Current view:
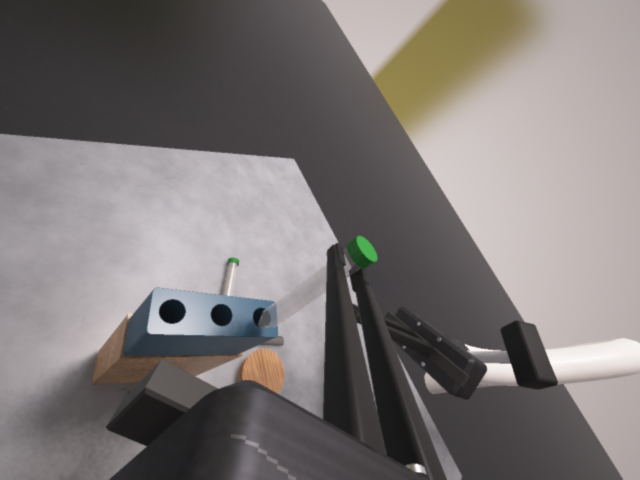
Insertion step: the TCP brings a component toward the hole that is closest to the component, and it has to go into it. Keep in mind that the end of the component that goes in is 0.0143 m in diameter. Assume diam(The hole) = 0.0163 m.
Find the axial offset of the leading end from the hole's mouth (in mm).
5 mm
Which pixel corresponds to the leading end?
(260,325)
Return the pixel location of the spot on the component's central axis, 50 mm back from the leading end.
(303,294)
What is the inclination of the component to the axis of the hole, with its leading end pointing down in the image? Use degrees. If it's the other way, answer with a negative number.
5
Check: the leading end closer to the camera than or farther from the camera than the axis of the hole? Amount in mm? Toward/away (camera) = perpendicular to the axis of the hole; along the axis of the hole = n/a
Closer, 8 mm
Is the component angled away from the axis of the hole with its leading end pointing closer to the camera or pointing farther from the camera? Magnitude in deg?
Closer, 8 degrees
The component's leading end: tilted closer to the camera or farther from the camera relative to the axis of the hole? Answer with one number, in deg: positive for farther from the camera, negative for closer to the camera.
-8
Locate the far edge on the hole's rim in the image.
(269,313)
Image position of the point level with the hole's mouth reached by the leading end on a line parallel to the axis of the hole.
(256,327)
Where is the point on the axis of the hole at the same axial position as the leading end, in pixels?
(265,315)
